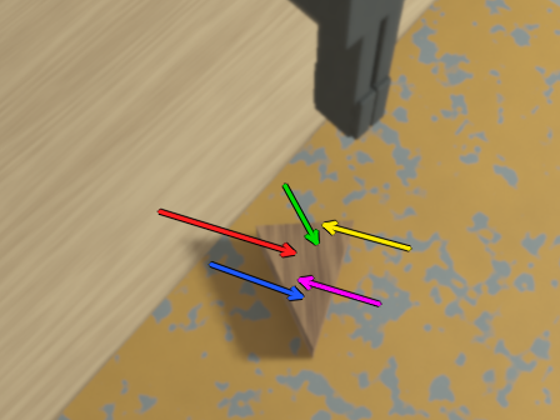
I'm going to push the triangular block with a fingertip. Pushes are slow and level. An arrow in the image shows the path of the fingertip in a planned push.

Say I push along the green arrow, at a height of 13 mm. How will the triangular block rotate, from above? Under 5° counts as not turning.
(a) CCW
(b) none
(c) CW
c
